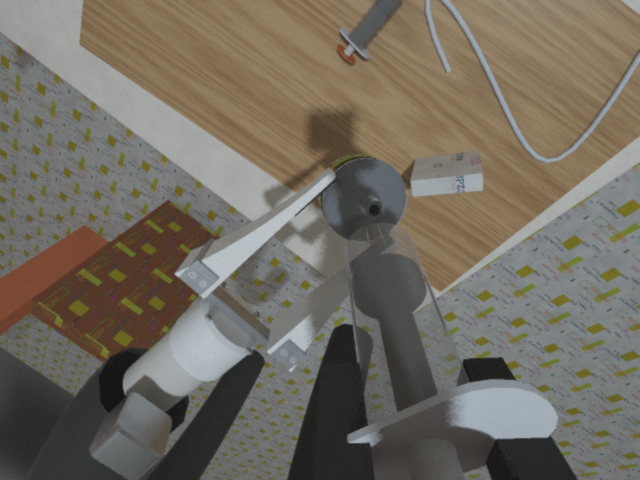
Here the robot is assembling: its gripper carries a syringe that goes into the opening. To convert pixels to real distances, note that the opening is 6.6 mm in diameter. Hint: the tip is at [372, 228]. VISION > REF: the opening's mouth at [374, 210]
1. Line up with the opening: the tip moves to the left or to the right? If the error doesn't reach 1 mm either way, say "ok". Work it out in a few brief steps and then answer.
Tip at [372, 228], opening at [374, 210]
Gap along the axis ≈ 68.9 mm
Pushed straight in, it lands at [342, 193]
Its miss has a component of 33.3 px to the left
Scale that way ≈ 1.79 px/mm
Offset = 33.3 / 1.79 = 18.6 mm
Answer: right
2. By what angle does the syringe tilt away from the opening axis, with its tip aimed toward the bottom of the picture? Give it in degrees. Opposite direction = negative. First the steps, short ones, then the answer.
Tip at [372, 228]
50 mm back along its center line: [400, 336]
If it were straight, that would be at [423, 287]
The difference has a component of 53.3 px toward the bottom of the picture
At about 3.67 px/mm, that's 53.3 / 3.67 = 14.5 mm
Its back end leans asin(14.5 / 50) = 17° that way, so its tip points toward the top of the picture
Answer: -17
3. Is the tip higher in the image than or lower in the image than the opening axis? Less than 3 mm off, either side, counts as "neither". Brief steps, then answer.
Tip at [372, 228], opening at [374, 210]
Gap along the axis ≈ 68.9 mm
Pushed straight in, it lands at [342, 193]
Its miss has a component of 17.5 px toward the top of the picture
Scale that way ≈ 1.78 px/mm
Offset = 17.5 / 1.78 = 9.8 mm
Answer: higher
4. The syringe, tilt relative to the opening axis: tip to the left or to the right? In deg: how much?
4 degrees right
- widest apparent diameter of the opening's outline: 12 px
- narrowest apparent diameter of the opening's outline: 11 px
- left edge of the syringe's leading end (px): [366, 228]
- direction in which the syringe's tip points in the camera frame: [-0.01, -0.56, 0.83]
